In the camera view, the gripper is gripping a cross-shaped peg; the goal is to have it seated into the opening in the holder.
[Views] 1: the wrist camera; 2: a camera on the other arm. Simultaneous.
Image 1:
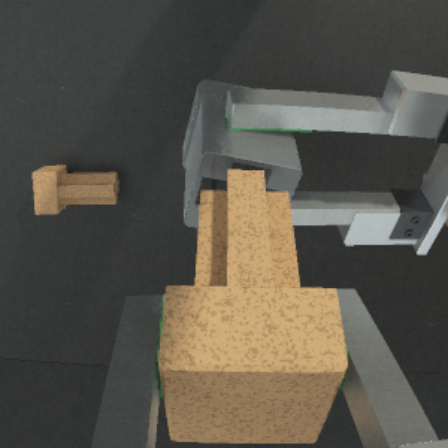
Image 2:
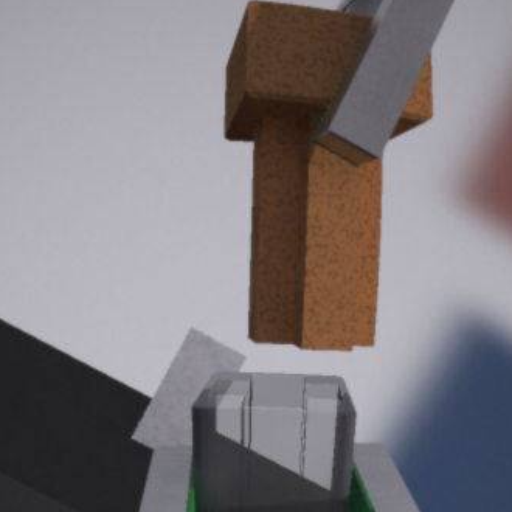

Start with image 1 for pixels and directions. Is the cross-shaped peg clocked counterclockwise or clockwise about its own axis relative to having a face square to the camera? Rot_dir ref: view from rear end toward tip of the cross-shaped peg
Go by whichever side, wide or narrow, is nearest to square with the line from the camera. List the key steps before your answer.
Across its tip, its midline runs from (200, 203) to (286, 205)
Square to the camera, that would run from (201, 205) to (286, 203)
So it's rolled about 4° clockwise
Answer: clockwise

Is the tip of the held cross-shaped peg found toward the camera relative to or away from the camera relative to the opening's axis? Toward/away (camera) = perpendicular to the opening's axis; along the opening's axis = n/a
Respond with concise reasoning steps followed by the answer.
Image 1: tip at (244, 204), opening at (240, 199)
Image 2: tip at (310, 341), opening at (276, 389)
Let g be the gap along the axis, d the offset away from image 1's camera, and s the offset to the right in image 1
s ≈ 0.8 mm
In image 1 it looks 1.7 mm out along the axis: 0.66 g + 0.75 d = 1.7
In image 2 it looks 10.8 mm out along the axis: 0.97 g - 0.07 d - 0.24 s = 10.8
Solving: g = 10.8 mm, d = -7.2 mm
Answer: toward

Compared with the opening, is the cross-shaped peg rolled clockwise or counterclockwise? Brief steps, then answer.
Across its tip, its midline runs from (200, 203) to (286, 205)
Matched to the opening, that would run from (201, 196) to (284, 212)
So it's rolled about 13° counterclockwise
Answer: counterclockwise

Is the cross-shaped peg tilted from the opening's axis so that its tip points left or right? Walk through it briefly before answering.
Tip at (244, 204)
50 mm back along its center line: (247, 340)
If it were straight, that would be at (254, 343)
The difference has a component of 6.4 px left
At about 4.13 px/mm, that's 6.4 / 4.13 = 1.5 mm
Its rear end leans asin(1.5 / 50) = 2° that way, so its tip points right
Answer: right

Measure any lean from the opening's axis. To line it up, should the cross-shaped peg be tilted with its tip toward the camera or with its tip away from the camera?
Tilt it 2° with its tip toward the camera.

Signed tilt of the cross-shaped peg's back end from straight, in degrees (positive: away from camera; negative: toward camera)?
-2°
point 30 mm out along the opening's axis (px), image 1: (246, 267)
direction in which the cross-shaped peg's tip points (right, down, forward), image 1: [0.05, -0.74, 0.67]
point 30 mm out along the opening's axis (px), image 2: (279, 253)
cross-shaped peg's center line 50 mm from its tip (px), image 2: (317, 120)
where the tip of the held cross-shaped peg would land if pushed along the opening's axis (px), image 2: (308, 388)
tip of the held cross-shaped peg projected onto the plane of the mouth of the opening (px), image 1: (242, 182)

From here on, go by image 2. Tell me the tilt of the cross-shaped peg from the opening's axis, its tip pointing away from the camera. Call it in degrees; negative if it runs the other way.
-2

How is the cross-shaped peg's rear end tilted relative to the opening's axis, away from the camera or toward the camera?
away

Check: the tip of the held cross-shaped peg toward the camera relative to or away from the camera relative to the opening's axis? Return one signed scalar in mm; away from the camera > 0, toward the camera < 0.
+1.6

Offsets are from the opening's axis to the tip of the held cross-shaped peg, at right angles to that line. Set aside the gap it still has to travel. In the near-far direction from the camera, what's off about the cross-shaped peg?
It's too far from the camera.
